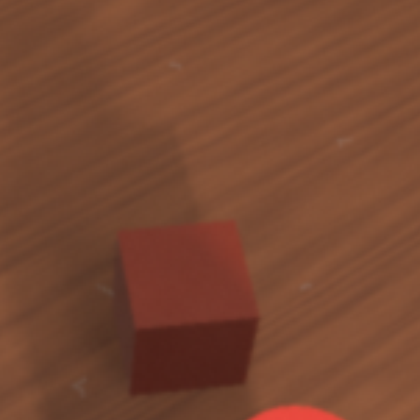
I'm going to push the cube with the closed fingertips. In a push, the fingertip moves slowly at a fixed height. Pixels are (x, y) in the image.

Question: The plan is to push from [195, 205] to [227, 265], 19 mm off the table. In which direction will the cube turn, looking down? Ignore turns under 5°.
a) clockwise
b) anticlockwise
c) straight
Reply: a
